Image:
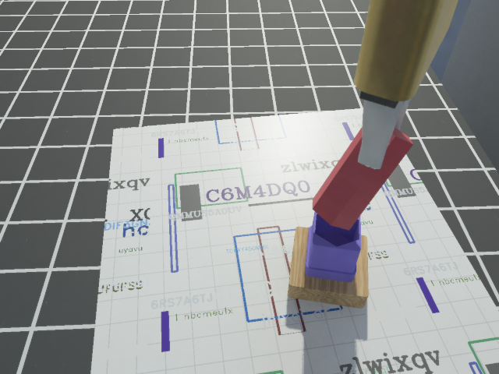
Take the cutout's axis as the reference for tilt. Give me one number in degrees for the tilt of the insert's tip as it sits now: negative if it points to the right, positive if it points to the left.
+21°
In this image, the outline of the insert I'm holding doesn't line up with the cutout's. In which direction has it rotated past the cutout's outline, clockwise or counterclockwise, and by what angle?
Clockwise, 5°.
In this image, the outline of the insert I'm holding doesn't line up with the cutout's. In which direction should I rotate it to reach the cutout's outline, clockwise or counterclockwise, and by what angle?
Counterclockwise, 5°.
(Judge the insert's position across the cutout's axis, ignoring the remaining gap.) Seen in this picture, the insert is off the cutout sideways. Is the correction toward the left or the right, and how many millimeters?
Toward the right, 7.8 mm
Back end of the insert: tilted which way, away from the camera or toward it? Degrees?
Away from the camera, 26°
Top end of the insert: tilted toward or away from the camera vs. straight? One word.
away
